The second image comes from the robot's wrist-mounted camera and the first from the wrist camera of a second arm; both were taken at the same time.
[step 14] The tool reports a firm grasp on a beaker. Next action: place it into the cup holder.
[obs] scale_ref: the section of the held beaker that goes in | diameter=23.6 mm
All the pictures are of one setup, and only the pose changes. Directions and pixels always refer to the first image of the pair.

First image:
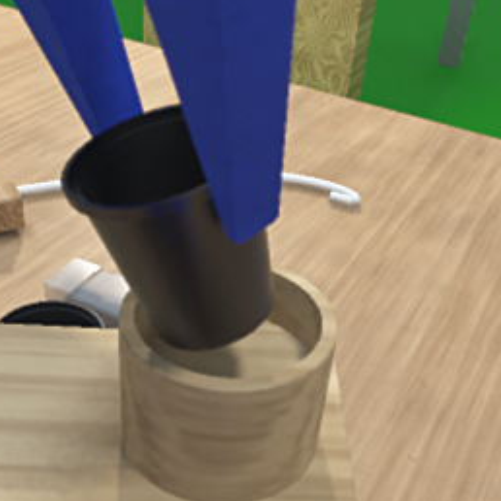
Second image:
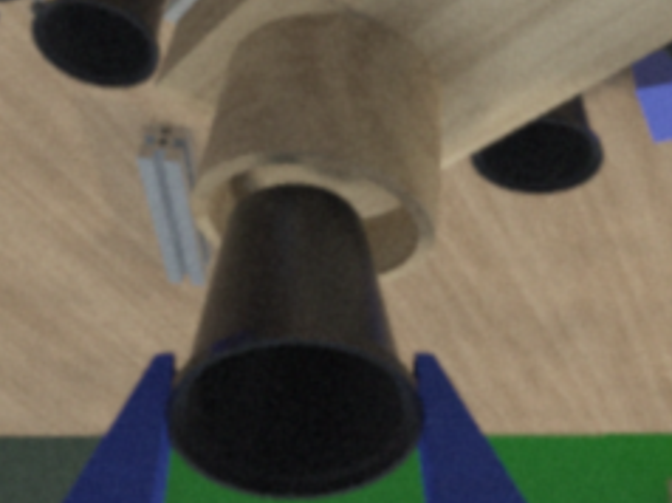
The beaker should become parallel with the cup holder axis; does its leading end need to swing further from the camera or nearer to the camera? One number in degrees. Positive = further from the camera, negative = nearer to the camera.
-2

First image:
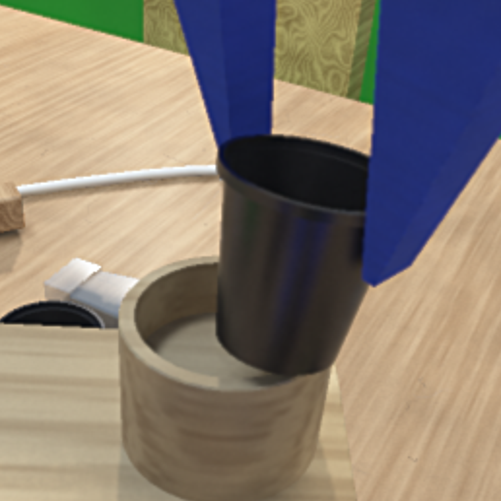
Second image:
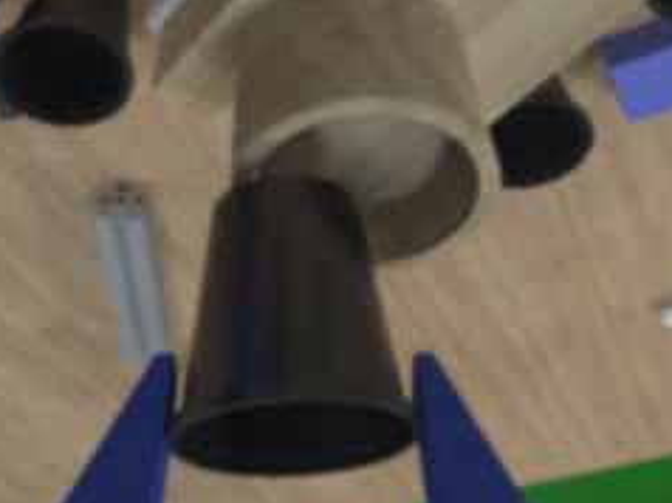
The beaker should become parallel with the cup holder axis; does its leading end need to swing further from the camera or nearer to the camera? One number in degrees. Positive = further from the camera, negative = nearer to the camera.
7

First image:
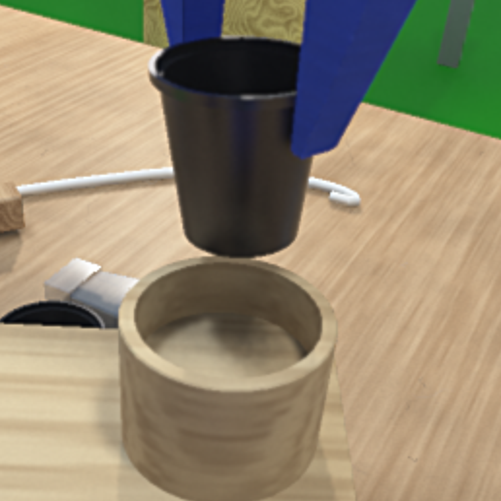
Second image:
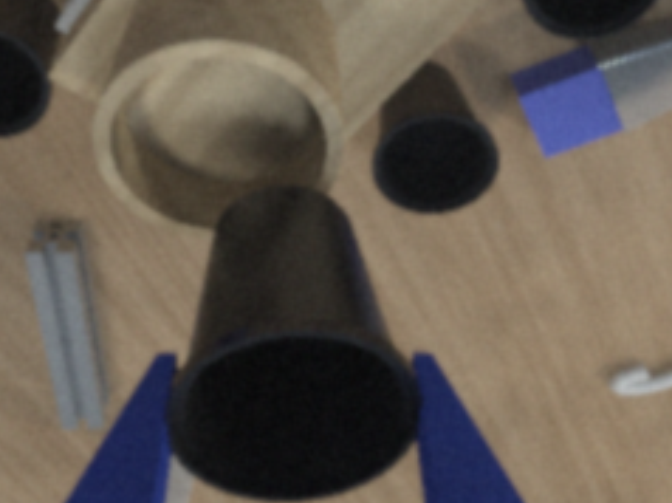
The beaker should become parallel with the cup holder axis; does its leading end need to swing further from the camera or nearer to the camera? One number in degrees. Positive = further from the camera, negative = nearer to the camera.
2

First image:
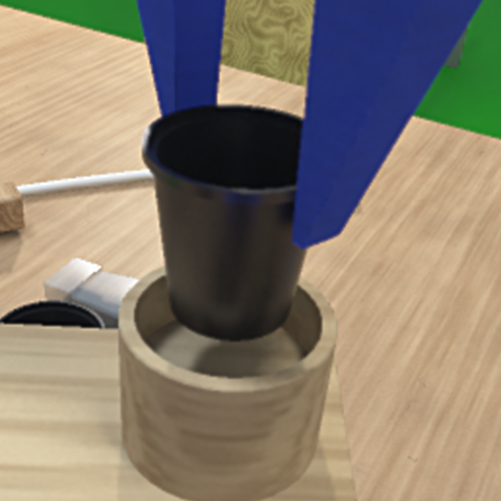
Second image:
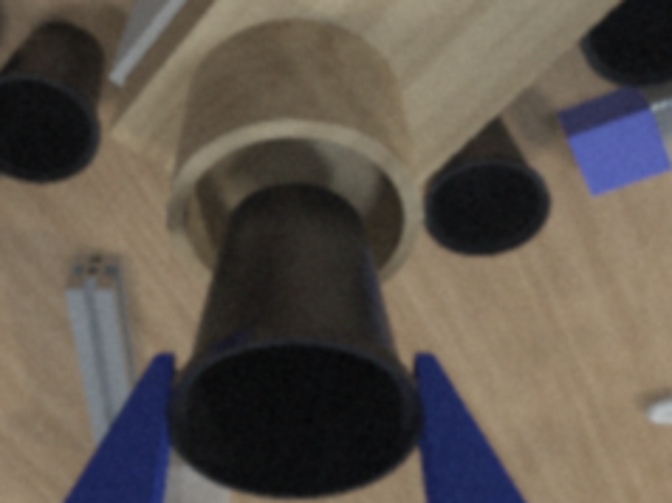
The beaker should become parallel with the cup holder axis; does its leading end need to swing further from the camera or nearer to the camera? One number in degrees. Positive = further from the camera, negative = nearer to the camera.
0
